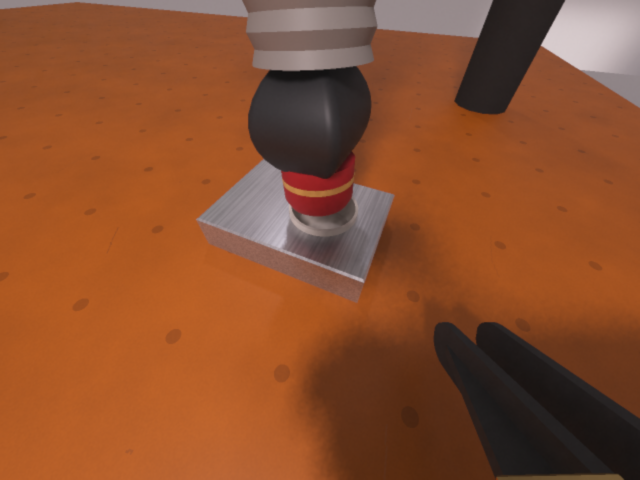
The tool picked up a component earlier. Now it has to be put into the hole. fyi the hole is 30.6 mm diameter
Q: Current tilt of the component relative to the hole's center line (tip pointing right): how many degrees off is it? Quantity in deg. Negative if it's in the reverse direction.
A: 4

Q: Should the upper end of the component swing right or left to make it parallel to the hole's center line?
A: right

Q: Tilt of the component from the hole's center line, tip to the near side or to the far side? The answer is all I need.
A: near side

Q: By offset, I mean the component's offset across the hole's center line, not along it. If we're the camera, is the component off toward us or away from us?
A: toward us

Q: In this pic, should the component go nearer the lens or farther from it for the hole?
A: Farther
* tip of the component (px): (319, 198)
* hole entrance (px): (323, 205)
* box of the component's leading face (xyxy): [290, 184, 348, 216]
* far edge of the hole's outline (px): (324, 186)
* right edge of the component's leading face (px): (348, 198)
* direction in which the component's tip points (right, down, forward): [0.03, 0.73, 0.68]
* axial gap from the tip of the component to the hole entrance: 6.6 mm
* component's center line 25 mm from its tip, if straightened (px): (320, 145)
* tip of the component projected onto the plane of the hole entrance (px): (318, 209)
